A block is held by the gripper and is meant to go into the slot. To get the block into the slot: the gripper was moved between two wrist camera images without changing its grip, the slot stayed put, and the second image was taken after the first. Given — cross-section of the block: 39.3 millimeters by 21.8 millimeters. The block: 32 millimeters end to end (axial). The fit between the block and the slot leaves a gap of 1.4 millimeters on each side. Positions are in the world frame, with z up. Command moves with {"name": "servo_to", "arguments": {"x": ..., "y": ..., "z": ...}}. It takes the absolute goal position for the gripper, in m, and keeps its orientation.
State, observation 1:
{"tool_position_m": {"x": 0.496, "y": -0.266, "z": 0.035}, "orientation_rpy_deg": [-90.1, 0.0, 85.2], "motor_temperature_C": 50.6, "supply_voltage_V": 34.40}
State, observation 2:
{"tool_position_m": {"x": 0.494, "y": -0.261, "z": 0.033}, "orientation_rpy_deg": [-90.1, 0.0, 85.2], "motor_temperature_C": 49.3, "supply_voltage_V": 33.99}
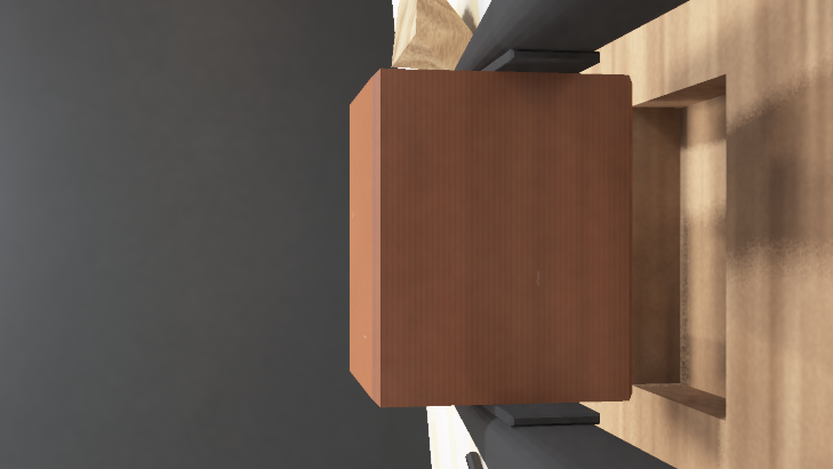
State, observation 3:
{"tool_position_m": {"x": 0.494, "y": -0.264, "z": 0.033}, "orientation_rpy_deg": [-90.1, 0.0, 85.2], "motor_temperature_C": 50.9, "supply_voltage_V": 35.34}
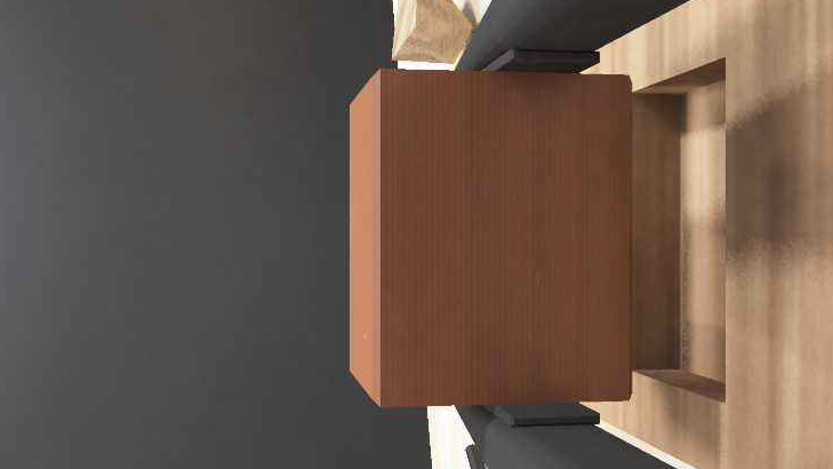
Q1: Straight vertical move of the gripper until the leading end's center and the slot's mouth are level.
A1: {"name": "servo_to", "arguments": {"x": 0.494, "y": -0.264, "z": 0.022}}
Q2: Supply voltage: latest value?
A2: 35.34 V
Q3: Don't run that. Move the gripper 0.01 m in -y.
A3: {"name": "servo_to", "arguments": {"x": 0.494, "y": -0.274, "z": 0.033}}
